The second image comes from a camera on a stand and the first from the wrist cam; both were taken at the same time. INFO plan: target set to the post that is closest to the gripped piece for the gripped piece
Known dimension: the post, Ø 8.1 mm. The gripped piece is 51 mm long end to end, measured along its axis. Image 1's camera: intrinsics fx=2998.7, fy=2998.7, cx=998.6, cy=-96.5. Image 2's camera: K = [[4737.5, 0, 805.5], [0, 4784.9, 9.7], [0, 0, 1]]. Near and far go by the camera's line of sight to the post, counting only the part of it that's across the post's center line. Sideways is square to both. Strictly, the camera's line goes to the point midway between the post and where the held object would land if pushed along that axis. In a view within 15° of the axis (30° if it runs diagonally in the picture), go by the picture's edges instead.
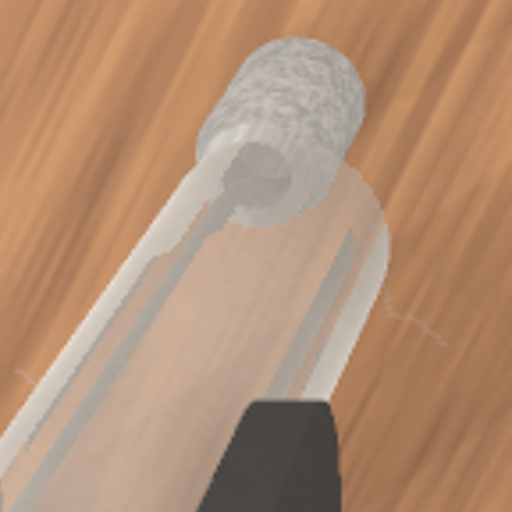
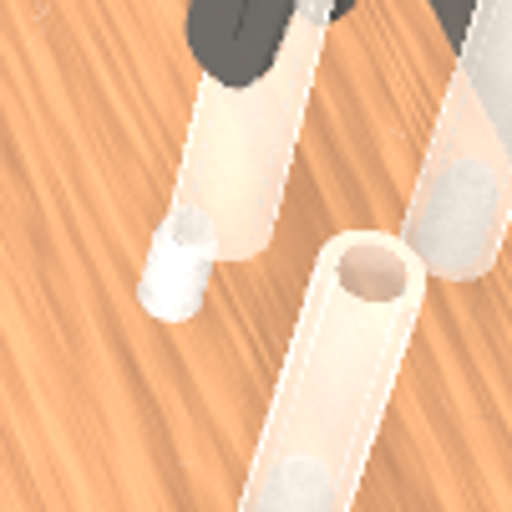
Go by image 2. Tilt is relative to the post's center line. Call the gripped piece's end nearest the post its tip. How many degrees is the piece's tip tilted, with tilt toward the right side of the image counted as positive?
1.6°
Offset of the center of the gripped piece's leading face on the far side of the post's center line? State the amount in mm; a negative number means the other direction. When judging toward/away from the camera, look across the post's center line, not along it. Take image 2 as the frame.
0
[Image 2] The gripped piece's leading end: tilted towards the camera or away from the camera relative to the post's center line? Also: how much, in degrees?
0.7° towards
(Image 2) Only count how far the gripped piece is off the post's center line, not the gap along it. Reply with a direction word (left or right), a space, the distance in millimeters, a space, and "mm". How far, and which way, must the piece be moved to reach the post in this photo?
left 3 mm
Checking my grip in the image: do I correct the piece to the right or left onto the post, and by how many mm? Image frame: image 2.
Left, 3 mm
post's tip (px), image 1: [255, 175]
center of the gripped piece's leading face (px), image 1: [278, 241]
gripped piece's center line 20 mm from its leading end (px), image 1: [199, 378]
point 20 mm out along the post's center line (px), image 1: [176, 313]
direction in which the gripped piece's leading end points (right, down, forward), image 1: [-0.04, -0.23, 0.97]
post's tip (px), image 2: [189, 227]
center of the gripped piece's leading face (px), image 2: [220, 223]
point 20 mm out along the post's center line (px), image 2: [221, 119]
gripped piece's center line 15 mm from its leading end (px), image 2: [241, 141]
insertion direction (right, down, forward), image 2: [-0.28, 0.67, 0.69]
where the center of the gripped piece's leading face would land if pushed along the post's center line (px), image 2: [217, 235]
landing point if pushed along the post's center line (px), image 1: [285, 226]
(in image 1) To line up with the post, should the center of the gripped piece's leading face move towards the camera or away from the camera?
towards
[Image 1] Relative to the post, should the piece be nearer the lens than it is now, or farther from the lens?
Nearer
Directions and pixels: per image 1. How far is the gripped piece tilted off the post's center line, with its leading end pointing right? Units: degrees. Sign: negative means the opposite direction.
1.0
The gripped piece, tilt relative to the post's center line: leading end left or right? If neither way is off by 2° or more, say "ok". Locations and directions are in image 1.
ok
